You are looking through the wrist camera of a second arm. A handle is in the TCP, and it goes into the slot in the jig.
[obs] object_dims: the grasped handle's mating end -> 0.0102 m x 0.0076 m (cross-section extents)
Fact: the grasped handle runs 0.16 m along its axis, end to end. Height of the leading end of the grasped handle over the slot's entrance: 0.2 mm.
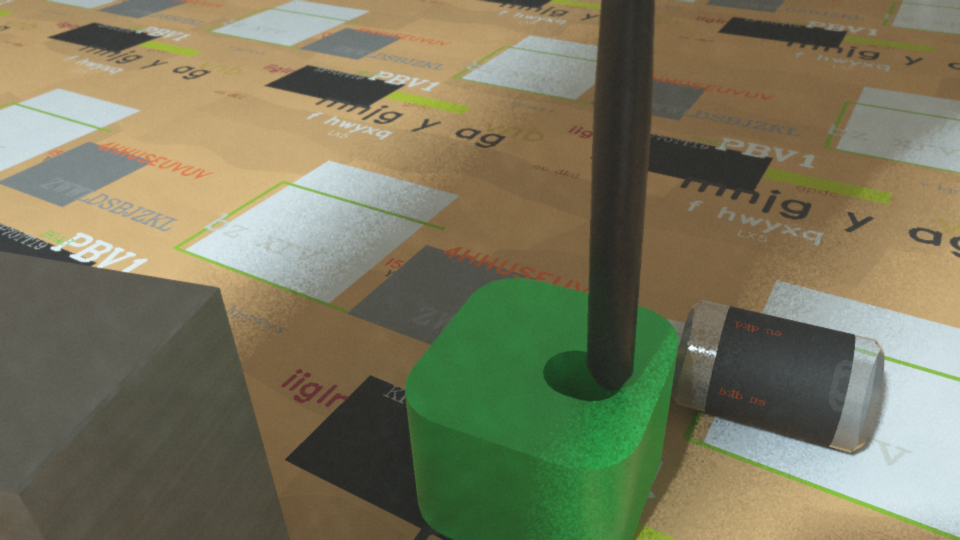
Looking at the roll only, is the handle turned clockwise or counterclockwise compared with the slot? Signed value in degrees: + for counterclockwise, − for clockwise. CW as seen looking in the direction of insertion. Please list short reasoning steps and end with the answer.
Across its lower end, its midline runs from x=598, y=374 to x=620, y=388
Matched to the slot, that would run from x=595, y=377 to x=622, y=384
So it's rolled about 22° clockwise
So: -22
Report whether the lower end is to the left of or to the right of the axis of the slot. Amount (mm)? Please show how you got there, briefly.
Lower end at x=608, y=381, slot at x=583, y=374
Gap along the axis ≈ 0.2 mm
Pushed straight in, it lands at x=608, y=382
Its miss has a component of 26.1 px right
Scale that way ≈ 4.77 px/mm
Offset = 26.1 / 4.77 = 5.5 mm
So: 5.5 mm right
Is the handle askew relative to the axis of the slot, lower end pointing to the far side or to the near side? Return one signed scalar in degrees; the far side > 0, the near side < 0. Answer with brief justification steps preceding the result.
If it were straight, the handle would be seen about 47° from end-on
It's seen about 47° from end-on
Its upper end leans 47 - 47 = 0°
So: 0
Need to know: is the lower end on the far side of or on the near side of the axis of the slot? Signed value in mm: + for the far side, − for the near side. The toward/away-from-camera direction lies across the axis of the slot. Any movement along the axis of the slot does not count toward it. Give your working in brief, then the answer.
Lower end at x=608, y=381, slot at x=583, y=374
Gap along the axis ≈ 0.2 mm
Pushed straight in, it lands at x=608, y=382
Its miss has a component of 4.6 px to the near side
Scale that way ≈ 3.22 px/mm
Offset = 4.6 / 3.22 = 1.4 mm
So: -1.4
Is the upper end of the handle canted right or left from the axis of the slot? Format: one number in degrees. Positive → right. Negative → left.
-2
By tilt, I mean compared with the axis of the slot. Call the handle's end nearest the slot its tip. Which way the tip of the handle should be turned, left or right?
It should be turned to the left.
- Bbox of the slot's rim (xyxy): [543, 350, 623, 401]
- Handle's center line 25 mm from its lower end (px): x=613, y=284
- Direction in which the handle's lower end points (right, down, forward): [0.06, 0.83, 0.56]
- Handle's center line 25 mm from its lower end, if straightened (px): x=617, y=285
